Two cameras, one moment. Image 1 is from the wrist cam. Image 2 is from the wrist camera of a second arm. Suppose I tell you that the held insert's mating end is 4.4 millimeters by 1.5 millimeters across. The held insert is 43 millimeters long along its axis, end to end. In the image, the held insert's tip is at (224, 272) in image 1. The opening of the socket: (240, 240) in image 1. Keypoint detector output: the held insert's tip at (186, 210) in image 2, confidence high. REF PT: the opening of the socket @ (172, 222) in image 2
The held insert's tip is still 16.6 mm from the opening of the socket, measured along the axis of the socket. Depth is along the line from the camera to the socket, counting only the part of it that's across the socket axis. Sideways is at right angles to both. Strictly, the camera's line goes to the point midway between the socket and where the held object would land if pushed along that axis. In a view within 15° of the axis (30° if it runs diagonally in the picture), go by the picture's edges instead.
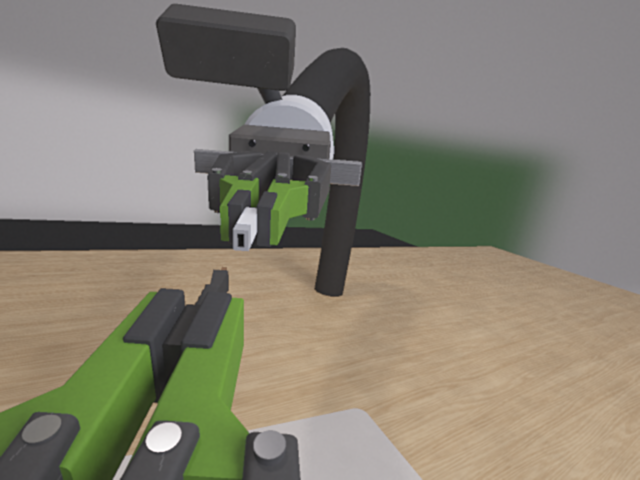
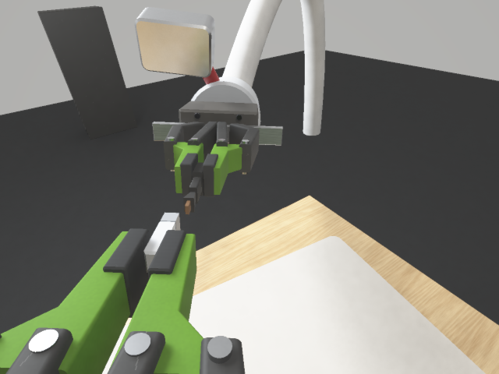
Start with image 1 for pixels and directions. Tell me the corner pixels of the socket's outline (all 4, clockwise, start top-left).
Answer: (237, 233), (243, 234), (243, 247), (237, 246)
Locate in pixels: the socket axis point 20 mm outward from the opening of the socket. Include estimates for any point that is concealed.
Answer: (227, 267)
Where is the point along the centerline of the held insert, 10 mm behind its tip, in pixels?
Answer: (216, 289)
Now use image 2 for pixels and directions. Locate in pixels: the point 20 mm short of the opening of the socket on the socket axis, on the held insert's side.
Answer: (184, 198)
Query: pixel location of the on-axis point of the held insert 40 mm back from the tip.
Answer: (201, 175)
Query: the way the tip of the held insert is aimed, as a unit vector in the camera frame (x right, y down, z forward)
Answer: [-0.01, 0.41, -0.91]
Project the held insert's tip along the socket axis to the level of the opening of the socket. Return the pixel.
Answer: (178, 231)
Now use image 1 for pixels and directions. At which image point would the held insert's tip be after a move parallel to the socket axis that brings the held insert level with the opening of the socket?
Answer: (236, 250)
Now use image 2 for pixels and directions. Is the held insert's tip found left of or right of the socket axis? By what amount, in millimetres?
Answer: Right, 3.2 mm
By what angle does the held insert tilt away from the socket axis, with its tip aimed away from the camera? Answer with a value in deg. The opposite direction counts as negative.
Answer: 0
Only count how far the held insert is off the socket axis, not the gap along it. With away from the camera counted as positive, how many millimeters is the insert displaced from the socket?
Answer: 2.9 mm
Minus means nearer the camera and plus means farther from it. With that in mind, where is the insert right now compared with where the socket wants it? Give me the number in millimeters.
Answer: +2.9 mm
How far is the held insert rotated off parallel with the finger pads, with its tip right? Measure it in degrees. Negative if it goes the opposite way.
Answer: 0
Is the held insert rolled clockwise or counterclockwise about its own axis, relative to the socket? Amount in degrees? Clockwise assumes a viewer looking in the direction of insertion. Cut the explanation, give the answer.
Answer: 0°
